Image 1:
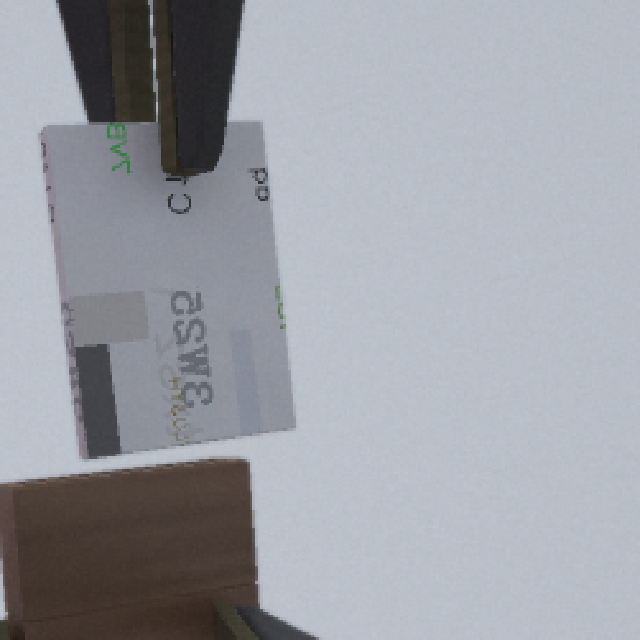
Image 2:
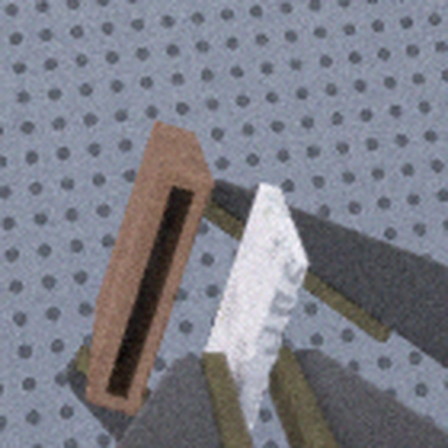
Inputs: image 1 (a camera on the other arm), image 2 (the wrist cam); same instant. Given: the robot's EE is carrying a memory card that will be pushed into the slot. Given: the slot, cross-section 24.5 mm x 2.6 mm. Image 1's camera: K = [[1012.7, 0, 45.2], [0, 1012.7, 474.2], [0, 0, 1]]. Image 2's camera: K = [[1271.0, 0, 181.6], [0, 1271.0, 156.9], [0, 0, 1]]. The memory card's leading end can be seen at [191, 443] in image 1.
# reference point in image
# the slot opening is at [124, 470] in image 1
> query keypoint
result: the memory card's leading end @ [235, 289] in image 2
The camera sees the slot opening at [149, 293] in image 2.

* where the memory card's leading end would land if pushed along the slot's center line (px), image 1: [193, 470]
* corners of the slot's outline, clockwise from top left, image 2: [172, 185], [195, 192], [126, 399], [104, 393]
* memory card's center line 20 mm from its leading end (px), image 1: [168, 246]
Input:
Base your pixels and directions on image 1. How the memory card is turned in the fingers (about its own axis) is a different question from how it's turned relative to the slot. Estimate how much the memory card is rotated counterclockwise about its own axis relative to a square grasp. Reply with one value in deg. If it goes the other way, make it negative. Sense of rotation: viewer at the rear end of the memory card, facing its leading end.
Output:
-20
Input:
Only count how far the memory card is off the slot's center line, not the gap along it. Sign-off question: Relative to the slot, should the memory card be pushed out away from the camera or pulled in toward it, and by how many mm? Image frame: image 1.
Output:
Out away from the camera, 5.8 mm
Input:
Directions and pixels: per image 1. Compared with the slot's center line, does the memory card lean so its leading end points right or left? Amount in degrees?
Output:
right, 2 degrees
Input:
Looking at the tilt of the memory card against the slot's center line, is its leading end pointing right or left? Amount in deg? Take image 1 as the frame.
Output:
right, 2 degrees
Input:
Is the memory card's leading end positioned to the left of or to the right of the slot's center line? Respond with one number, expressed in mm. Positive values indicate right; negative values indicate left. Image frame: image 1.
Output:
7.3
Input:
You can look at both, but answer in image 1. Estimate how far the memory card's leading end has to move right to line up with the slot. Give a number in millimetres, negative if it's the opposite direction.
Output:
-7.3
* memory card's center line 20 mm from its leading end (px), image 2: [244, 348]
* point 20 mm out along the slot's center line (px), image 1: [109, 284]
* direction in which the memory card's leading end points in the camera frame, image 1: [0.13, 0.99, 0.06]
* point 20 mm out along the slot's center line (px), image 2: [152, 348]
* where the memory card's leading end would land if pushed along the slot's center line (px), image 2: [233, 283]
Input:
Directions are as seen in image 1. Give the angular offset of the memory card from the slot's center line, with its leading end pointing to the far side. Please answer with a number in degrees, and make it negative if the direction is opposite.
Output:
-1
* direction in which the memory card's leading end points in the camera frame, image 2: [0.00, -0.17, 0.99]
